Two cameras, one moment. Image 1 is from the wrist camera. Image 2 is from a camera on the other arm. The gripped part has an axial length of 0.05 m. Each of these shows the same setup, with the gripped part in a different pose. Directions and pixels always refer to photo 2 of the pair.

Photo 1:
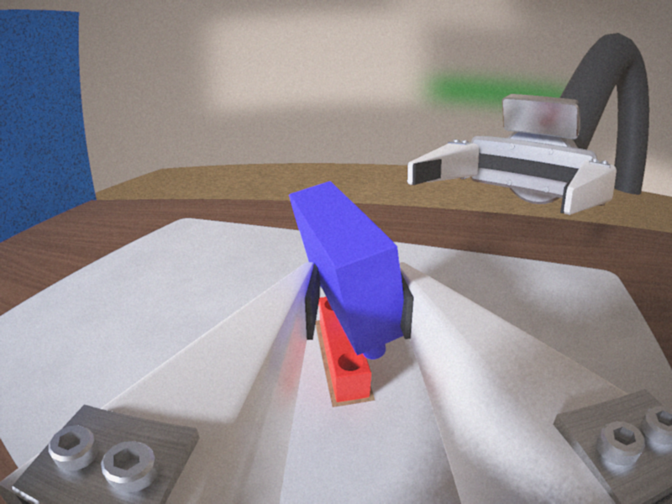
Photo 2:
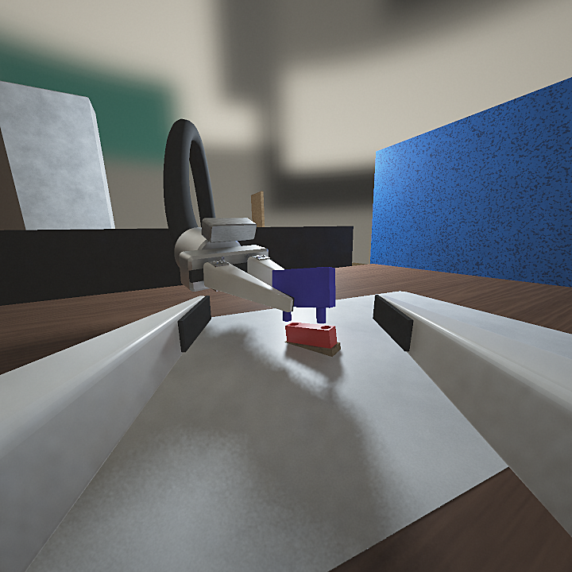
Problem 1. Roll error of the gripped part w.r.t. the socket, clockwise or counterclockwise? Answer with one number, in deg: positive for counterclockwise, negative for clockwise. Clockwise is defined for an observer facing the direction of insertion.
9
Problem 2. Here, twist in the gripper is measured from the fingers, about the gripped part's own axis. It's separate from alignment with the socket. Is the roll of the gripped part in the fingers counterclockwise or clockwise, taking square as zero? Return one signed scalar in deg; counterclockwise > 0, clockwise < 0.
20
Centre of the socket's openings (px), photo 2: (309, 325)
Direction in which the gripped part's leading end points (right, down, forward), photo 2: [0.01, 1.00, -0.01]

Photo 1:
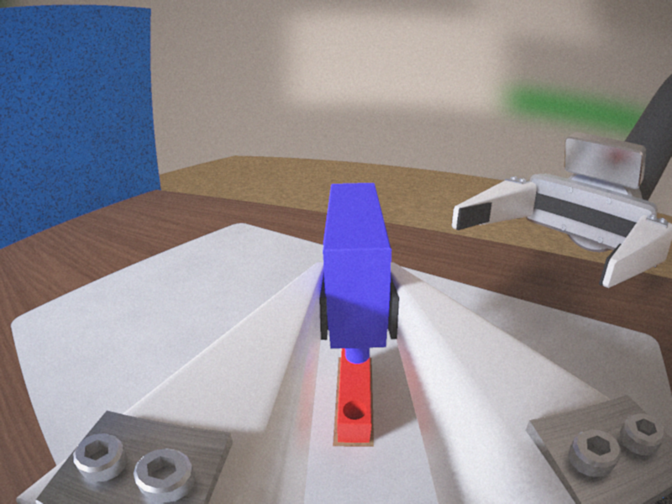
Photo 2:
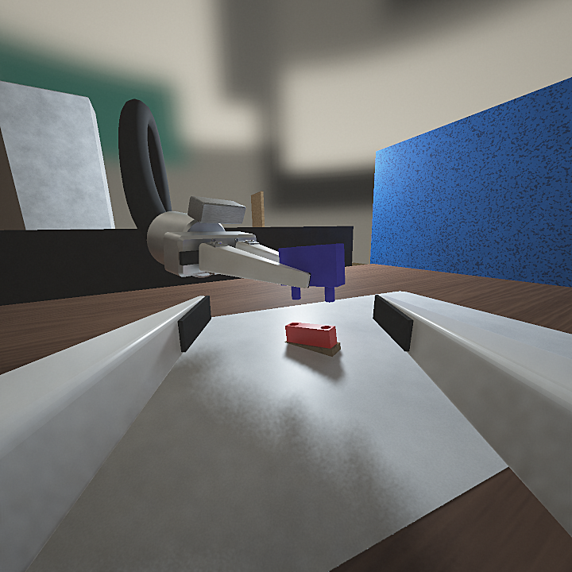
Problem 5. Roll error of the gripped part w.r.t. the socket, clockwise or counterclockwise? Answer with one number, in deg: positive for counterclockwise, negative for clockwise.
2
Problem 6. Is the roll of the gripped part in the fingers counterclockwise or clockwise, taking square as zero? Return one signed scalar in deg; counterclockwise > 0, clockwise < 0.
-1
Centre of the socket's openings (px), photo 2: (309, 325)
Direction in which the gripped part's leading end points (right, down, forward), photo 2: [0.07, 0.99, 0.14]

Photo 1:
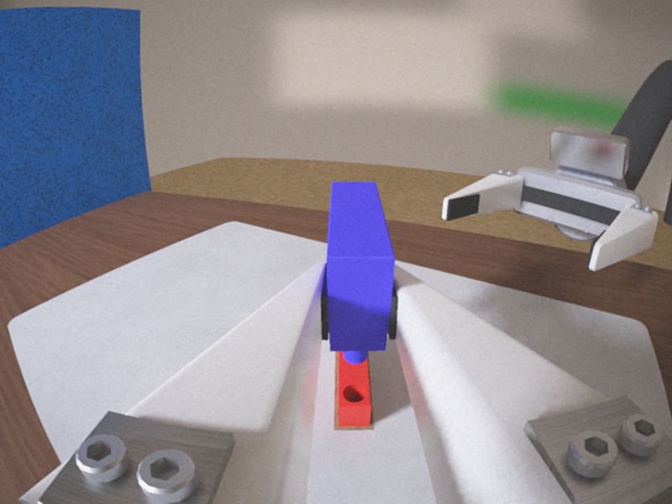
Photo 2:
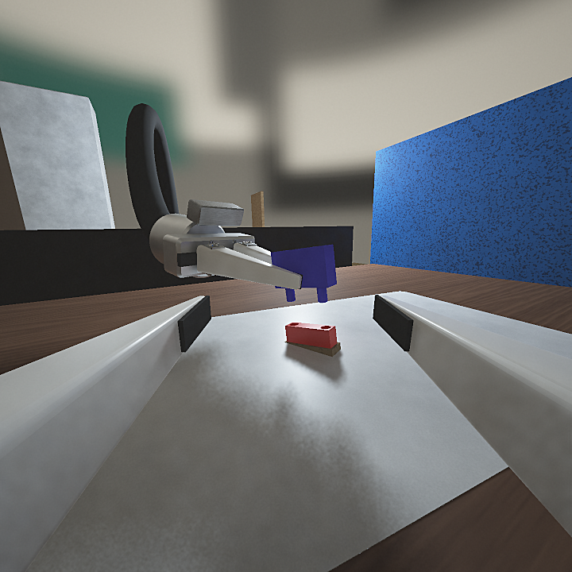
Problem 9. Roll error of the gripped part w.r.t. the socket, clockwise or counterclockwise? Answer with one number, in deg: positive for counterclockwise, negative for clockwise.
0
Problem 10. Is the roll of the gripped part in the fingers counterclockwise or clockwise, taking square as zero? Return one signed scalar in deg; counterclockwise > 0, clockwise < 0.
0
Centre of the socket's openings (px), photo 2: (309, 325)
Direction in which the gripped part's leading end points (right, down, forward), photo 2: [0.12, 0.98, 0.14]
